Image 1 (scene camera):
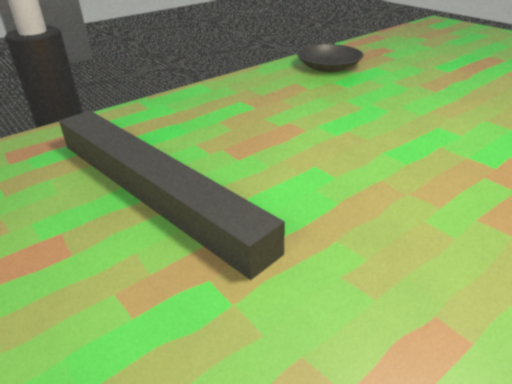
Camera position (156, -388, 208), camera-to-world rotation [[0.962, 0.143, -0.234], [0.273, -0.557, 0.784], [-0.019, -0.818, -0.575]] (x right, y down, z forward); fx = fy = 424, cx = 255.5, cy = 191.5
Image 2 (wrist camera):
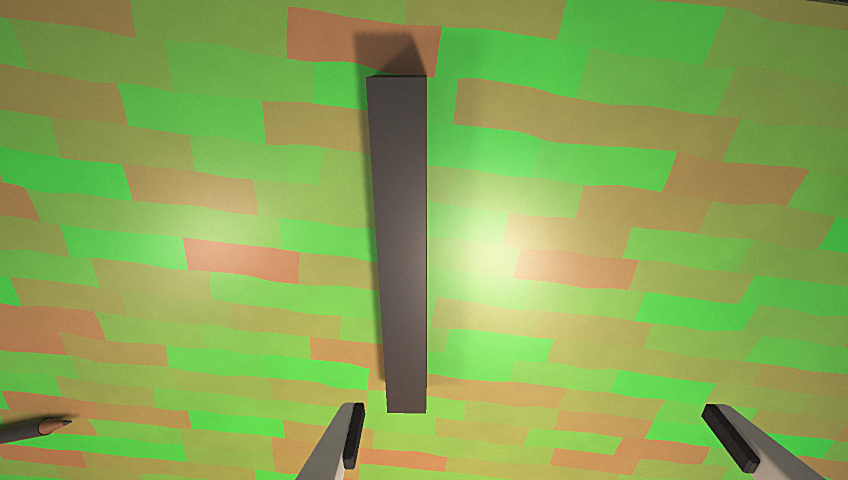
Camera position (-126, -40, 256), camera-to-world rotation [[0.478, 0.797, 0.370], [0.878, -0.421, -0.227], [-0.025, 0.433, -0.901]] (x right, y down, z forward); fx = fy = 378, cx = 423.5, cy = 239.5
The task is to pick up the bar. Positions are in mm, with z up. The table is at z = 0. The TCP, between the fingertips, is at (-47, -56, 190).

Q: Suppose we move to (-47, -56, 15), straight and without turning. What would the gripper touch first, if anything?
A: The bar

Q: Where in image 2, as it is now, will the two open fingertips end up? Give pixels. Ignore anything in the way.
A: (408, 187) and (531, 185)

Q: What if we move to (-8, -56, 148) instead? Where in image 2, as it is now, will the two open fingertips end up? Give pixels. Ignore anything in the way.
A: (437, 380) and (651, 380)

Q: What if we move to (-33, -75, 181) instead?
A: (342, 434) and (623, 436)

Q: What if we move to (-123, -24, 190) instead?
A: (271, 26) and (819, 10)

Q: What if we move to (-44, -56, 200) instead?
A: (365, 452) and (733, 455)
